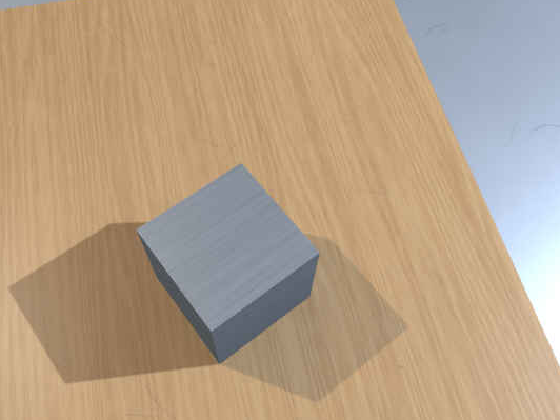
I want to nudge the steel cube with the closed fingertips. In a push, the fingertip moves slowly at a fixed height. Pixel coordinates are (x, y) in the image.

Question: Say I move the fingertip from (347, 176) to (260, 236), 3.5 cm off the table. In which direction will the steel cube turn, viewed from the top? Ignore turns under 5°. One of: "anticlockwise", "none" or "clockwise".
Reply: none
